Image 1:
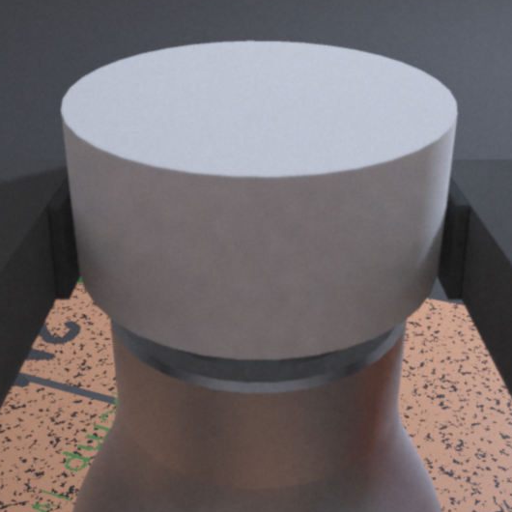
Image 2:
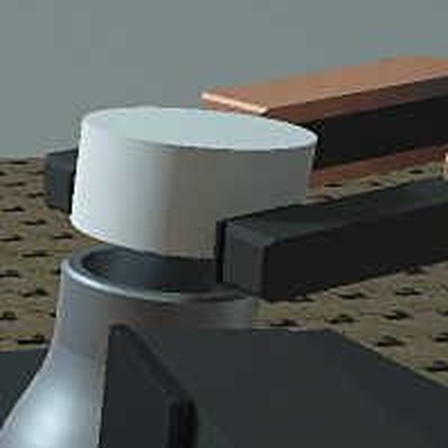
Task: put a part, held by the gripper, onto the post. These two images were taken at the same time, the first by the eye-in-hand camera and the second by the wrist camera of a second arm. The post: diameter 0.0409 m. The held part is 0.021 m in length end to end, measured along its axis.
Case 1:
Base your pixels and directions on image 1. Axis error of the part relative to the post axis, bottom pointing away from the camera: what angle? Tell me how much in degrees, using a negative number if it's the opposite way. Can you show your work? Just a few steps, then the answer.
Bottom at (258, 251)
20 mm back along its center line: (259, 105)
If it were straight, that would be at (259, 105)
The difference has a component of 0.0 px farther from the camera
At about 2.93 px/mm, that's 0.0 / 2.93 = 0.0 mm
Its rear end leans asin(0.0 / 20) = 0° that way
Answer: 0
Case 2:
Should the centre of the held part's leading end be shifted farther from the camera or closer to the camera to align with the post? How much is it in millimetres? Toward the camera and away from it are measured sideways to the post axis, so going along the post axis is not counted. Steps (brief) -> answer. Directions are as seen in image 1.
Image 1: bottom at (258, 251), post at (258, 290)
Image 2: bottom at (181, 229), post at (161, 269)
Let g be the gap along the axis, d the offset away from image 1's camera, and s the offset to the right in image 1
s ≈ 0.0 mm
In image 1 it looks 5.0 mm out along the axis: 0.84 g + 0.55 d = 5.0
In image 2 it looks 8.6 mm out along the axis: 0.96 g - 0.17 d + 0.2 s = 8.6
Solving: g = 8.3 mm, d = -3.6 mm
Answer: 3.6 mm farther
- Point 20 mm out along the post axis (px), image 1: (259, 157)
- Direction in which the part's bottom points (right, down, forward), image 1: [0.00, 0.89, 0.46]
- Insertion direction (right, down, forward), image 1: [0.00, 0.89, 0.46]
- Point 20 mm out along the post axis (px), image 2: (176, 174)
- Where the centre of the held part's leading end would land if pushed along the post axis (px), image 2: (175, 268)
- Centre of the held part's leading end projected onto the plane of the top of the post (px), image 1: (258, 305)
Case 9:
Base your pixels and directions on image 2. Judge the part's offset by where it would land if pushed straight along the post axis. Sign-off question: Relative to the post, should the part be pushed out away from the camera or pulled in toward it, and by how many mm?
In toward the camera, 2.3 mm
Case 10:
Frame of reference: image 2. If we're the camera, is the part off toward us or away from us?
away from us
